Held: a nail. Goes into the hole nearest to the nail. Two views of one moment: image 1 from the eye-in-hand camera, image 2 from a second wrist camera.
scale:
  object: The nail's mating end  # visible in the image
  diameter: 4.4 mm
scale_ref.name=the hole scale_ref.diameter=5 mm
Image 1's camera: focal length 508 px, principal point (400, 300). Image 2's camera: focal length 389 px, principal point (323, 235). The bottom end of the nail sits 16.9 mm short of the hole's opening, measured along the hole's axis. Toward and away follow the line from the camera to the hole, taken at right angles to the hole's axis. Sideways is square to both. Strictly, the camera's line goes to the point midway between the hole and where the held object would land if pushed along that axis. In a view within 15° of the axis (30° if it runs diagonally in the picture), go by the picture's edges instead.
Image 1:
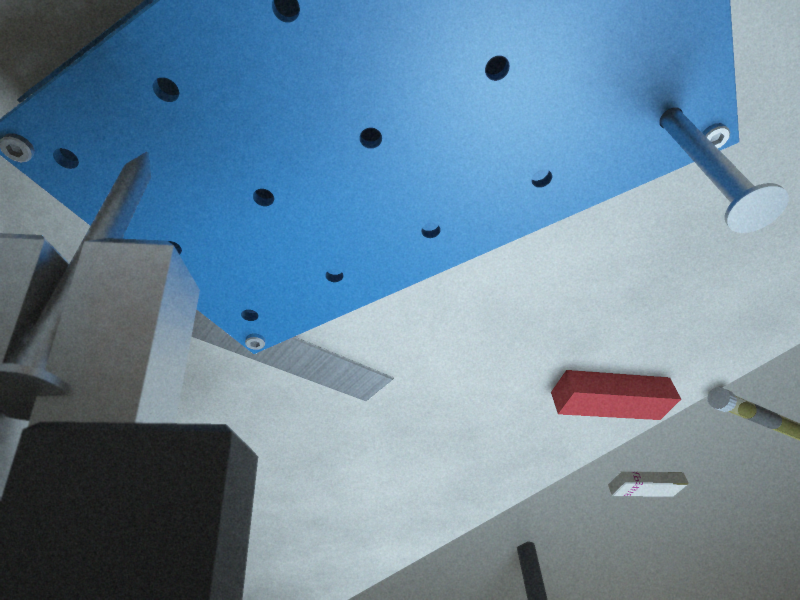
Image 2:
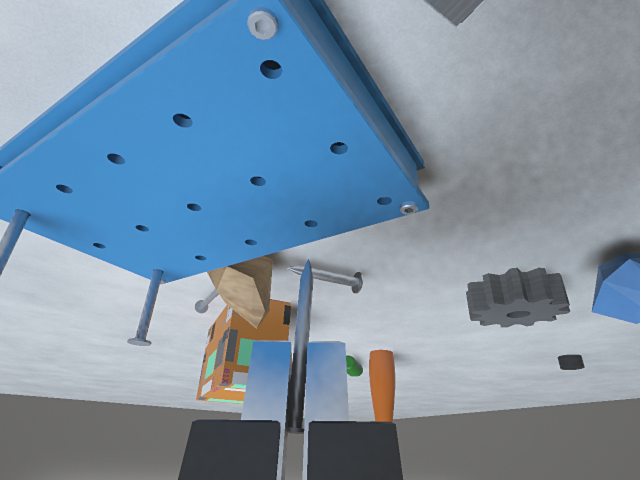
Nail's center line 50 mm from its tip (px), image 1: (30, 379)
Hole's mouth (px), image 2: (311, 223)
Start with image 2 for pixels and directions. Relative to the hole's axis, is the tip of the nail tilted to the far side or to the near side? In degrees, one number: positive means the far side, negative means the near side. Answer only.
0
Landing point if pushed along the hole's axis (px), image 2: (311, 217)
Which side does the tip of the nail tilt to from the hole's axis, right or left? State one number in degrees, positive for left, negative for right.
-1
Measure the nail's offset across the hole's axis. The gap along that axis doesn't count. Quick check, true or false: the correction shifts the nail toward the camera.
False
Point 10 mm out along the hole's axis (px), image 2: (309, 247)
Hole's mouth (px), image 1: (166, 89)
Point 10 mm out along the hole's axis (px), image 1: (151, 112)
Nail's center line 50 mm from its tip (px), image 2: (294, 422)
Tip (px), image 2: (308, 259)
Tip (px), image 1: (147, 153)
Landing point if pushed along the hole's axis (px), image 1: (171, 111)
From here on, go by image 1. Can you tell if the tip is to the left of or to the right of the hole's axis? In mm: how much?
Right, 2.6 mm
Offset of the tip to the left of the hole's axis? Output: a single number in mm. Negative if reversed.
-2.6
